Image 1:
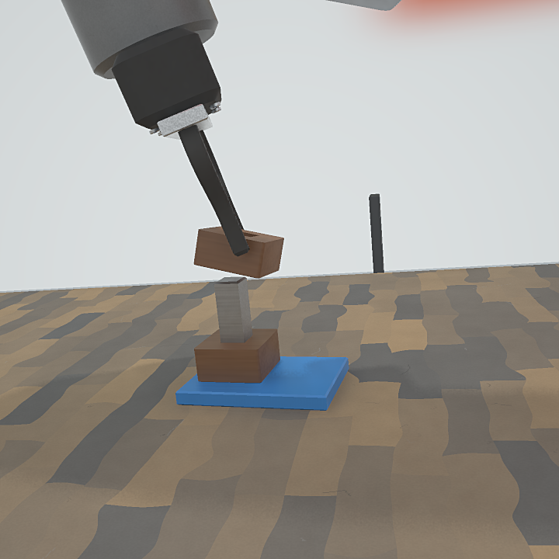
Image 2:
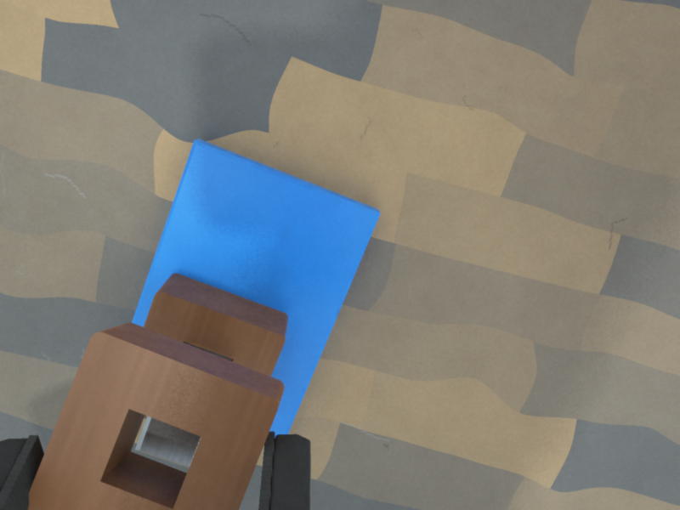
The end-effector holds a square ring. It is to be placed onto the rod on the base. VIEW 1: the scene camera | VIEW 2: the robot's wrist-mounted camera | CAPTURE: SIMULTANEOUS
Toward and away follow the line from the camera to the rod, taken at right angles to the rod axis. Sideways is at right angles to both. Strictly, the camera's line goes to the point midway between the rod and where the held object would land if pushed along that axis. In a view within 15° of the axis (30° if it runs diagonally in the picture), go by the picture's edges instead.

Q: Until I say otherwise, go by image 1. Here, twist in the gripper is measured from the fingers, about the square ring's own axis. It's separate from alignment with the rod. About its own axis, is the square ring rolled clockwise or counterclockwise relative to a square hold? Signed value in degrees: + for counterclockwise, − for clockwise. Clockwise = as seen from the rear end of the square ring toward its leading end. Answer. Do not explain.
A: -21.8

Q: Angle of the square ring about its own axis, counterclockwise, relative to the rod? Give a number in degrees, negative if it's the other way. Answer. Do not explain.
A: 0.0

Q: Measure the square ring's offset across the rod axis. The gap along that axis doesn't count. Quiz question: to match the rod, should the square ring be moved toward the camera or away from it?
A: Away from it

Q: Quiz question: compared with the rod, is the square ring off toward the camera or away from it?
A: Toward it

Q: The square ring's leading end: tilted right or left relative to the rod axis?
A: left

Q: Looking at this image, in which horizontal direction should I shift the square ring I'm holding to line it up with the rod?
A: To the left.
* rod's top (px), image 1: (230, 279)
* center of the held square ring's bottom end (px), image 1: (237, 267)
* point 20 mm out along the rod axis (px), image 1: (225, 237)
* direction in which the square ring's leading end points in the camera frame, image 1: [-0.16, 0.97, 0.18]
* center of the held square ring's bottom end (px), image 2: (174, 432)
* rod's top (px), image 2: (172, 436)
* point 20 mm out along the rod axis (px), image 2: (145, 498)
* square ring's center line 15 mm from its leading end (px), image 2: (153, 456)
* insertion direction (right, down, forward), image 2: [-0.03, -0.24, 0.97]
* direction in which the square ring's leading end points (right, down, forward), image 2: [-0.02, 0.01, 1.00]
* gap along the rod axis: 6 mm
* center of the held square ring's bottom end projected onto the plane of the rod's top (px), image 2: (180, 417)
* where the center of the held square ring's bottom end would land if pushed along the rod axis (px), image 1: (238, 279)
